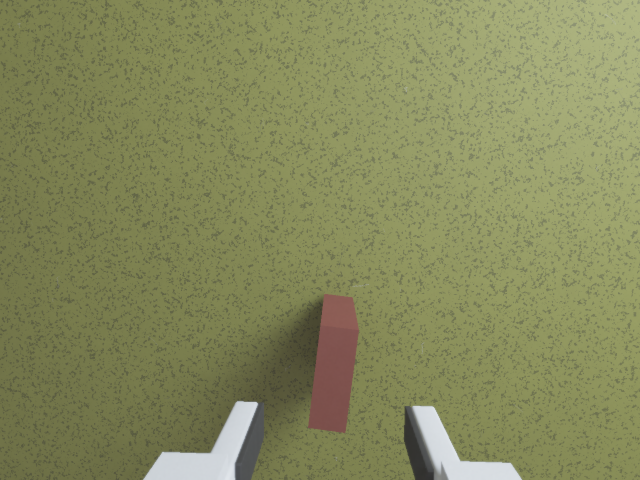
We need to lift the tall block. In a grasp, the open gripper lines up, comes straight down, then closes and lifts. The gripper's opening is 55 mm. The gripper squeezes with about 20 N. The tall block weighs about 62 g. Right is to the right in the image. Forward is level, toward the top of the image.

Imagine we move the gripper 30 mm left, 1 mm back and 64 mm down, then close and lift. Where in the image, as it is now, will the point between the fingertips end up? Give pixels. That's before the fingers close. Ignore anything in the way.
(281, 357)

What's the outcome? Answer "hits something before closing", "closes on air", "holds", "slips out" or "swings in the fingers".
hits something before closing
